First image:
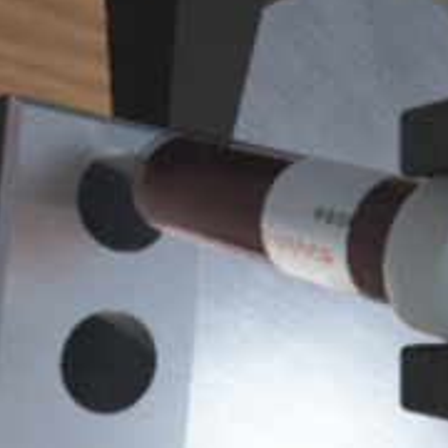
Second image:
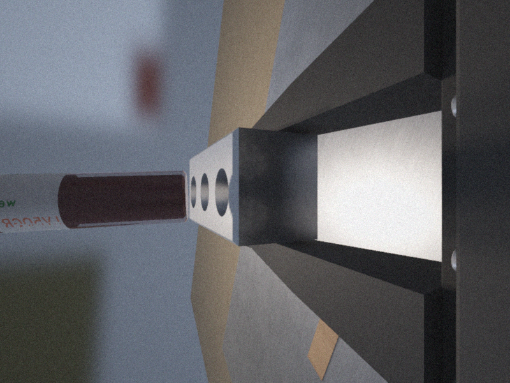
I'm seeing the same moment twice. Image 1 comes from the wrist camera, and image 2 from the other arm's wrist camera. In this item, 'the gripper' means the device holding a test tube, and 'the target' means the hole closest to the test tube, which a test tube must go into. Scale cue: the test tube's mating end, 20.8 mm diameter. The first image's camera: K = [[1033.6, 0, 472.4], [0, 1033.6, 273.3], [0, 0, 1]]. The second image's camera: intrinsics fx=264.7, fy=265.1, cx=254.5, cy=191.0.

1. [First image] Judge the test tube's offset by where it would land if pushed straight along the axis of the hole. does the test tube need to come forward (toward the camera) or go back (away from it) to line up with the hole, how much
forward, 2.5 mm
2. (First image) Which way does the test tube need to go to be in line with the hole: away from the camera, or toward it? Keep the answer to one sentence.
It needs to go toward the camera.
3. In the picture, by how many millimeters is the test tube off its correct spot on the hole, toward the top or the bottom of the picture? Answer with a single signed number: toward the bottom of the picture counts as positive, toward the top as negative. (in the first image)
-3.1 mm
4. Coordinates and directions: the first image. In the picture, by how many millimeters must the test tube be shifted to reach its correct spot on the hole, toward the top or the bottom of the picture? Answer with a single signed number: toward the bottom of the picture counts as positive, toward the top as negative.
+3.1 mm
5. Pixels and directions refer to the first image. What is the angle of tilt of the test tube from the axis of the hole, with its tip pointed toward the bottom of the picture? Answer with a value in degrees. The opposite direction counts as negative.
-13
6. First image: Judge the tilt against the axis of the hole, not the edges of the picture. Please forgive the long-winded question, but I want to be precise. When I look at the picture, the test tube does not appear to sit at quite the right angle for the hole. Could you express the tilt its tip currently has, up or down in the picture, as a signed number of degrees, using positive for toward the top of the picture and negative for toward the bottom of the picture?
+13°
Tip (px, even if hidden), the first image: (176, 180)
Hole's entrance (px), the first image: (125, 201)
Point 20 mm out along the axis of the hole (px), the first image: (180, 196)
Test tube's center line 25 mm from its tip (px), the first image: (252, 201)
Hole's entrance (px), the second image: (221, 192)
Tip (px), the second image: (186, 196)
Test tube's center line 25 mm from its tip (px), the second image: (120, 198)
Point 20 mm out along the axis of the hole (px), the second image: (174, 192)
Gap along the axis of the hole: 15.4 mm
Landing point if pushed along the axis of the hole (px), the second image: (223, 196)
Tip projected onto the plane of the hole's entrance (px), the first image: (134, 185)
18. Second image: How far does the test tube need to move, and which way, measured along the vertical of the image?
1.6 mm toward the top
